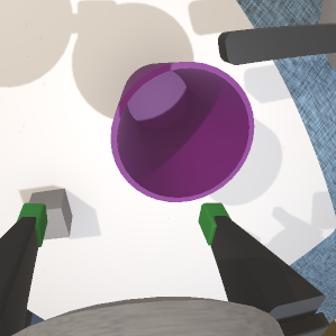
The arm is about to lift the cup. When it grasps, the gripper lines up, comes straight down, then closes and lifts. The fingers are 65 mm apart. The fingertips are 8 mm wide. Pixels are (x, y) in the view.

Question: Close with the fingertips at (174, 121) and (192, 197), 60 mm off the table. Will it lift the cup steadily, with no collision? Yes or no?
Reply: Yes
